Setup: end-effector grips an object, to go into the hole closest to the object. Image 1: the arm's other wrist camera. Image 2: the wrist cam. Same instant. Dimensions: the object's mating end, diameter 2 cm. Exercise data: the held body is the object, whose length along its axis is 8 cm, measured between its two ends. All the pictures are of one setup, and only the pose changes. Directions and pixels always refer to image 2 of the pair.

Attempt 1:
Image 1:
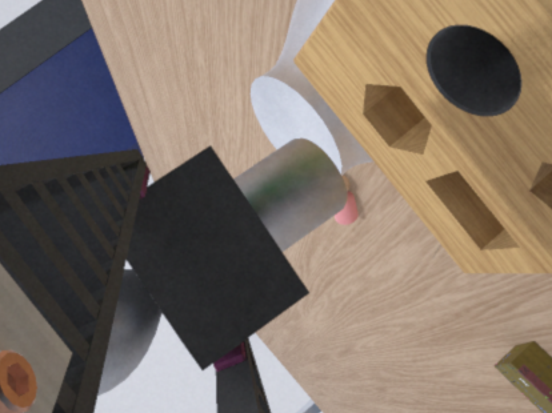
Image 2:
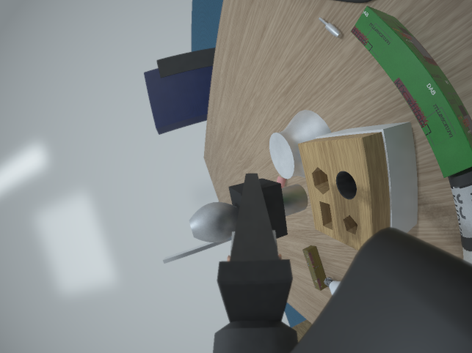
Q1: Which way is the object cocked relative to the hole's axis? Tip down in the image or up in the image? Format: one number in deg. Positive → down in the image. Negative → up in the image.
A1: 4
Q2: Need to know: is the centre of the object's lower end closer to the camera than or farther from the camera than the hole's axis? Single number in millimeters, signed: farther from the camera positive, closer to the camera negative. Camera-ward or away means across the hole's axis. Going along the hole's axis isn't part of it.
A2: 4
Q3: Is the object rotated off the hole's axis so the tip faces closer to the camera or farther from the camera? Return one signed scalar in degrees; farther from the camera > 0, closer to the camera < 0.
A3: 3
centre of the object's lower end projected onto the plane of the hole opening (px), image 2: (340, 180)

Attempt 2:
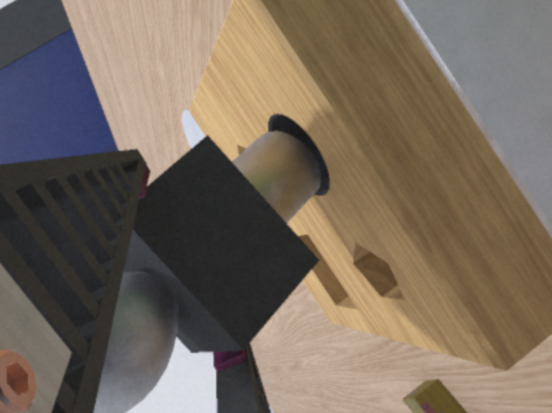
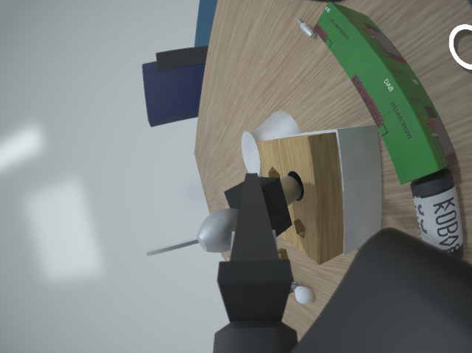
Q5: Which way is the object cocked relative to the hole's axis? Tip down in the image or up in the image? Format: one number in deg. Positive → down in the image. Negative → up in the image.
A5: -13
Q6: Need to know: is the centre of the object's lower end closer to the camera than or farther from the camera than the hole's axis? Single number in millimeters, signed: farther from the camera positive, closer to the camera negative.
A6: 0
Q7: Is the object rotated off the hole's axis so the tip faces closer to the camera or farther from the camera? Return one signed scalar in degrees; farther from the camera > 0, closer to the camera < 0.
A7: 14
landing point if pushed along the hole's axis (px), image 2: (294, 186)

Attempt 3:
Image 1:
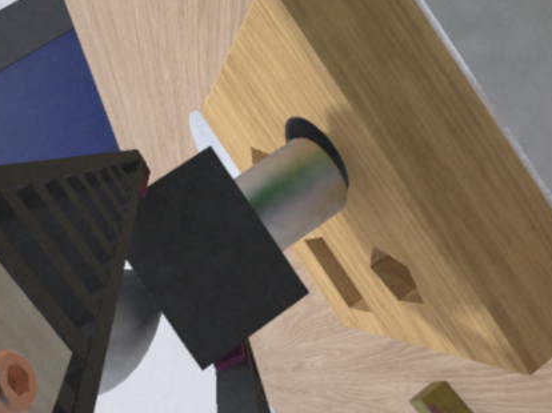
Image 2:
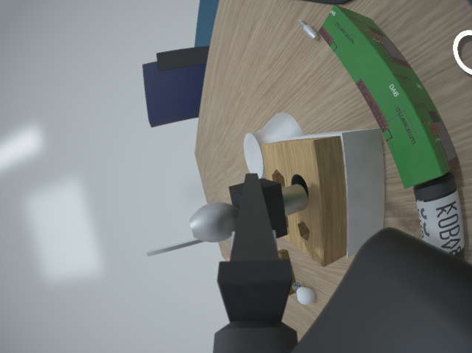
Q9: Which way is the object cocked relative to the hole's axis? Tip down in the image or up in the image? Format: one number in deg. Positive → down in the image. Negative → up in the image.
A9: 0
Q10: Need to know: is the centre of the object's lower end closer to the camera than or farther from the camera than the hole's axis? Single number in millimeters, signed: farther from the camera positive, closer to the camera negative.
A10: -8
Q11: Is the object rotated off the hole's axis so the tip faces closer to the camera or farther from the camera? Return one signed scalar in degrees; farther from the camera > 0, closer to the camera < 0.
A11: 0
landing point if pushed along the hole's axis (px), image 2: (306, 195)
